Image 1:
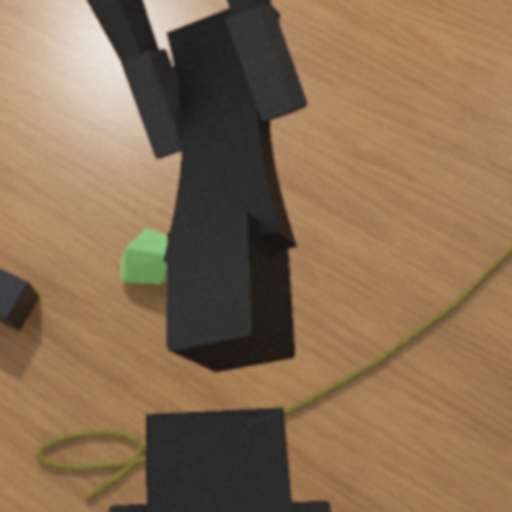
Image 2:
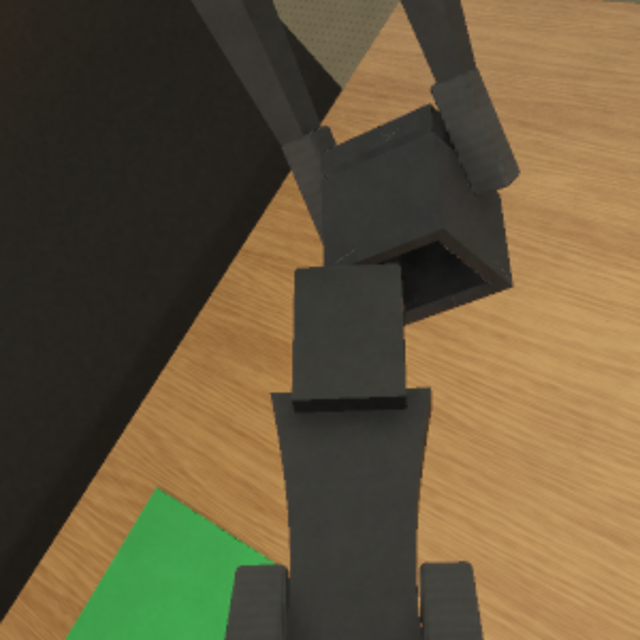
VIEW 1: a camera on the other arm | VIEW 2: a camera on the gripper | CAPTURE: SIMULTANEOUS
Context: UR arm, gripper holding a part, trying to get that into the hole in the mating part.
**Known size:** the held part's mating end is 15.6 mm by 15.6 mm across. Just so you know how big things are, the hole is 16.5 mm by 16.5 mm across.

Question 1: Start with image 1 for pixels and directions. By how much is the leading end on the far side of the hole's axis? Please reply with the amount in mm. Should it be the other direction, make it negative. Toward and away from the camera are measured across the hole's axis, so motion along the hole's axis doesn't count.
-16
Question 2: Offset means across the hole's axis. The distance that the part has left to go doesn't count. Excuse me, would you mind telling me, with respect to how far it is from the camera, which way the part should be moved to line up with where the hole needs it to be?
Farther from the camera
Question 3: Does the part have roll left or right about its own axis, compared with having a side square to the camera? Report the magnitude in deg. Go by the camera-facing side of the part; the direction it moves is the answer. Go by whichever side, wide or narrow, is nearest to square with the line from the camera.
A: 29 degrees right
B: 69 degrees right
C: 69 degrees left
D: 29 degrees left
D
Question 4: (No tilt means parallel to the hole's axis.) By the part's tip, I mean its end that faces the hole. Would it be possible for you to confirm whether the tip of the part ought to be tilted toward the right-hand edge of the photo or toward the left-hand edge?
It ought to be tilted toward the right-hand edge.
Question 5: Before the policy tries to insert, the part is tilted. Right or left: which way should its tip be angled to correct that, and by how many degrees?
Right, 2 degrees
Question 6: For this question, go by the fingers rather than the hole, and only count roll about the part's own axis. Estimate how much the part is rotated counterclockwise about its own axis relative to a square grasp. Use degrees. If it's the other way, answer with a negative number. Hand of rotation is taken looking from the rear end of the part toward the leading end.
2
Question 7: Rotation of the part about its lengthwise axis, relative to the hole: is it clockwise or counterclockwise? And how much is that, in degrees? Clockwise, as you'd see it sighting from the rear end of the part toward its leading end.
clockwise, 31 degrees
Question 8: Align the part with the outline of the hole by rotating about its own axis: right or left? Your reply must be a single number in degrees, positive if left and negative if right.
-31
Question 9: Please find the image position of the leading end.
(232, 355)
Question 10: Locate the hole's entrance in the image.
(213, 426)
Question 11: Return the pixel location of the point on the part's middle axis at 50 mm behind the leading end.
(224, 99)
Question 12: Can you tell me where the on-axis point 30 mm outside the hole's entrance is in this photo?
(206, 266)
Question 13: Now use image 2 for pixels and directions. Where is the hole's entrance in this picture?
(419, 281)
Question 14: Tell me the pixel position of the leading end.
(350, 290)
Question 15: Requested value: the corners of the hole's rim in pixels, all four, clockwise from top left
(350, 276), (436, 243), (488, 285), (404, 315)
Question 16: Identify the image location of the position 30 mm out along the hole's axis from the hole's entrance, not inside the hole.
(434, 457)
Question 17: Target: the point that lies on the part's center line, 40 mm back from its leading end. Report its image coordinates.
(354, 560)
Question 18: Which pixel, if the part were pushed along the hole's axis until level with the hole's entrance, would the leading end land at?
(349, 247)
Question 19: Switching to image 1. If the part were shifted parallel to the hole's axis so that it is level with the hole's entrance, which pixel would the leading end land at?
(235, 402)
